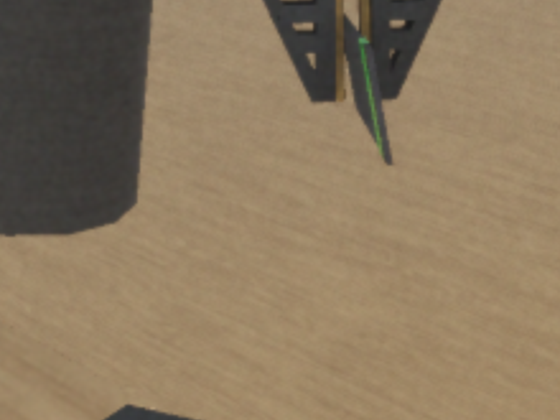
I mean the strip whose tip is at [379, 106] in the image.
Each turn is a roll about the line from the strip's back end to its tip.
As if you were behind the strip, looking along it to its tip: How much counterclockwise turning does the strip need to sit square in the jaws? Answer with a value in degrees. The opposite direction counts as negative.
9
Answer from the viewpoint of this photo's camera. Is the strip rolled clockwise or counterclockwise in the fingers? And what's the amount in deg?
9° counterclockwise
